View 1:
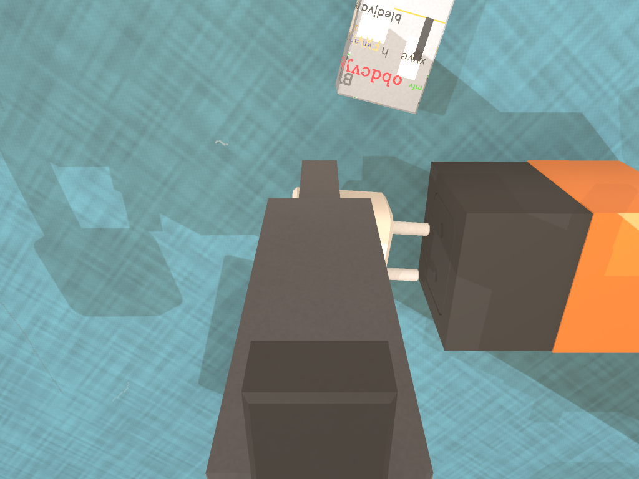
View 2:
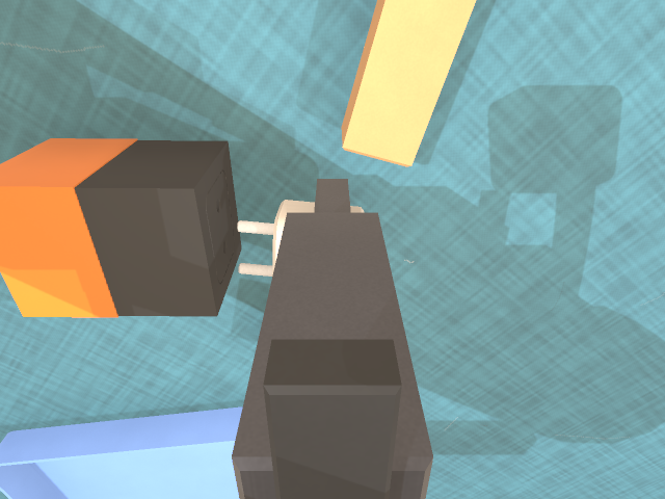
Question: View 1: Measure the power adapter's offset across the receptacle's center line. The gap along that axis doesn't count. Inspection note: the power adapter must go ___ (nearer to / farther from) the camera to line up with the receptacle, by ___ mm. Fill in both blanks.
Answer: Farther from, 9.7 mm

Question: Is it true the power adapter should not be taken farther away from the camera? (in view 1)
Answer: No

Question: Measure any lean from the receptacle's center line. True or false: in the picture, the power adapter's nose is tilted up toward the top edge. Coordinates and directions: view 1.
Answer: False

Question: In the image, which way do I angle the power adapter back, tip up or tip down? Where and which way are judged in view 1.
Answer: Tip up

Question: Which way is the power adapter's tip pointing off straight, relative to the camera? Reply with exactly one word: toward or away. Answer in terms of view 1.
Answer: away
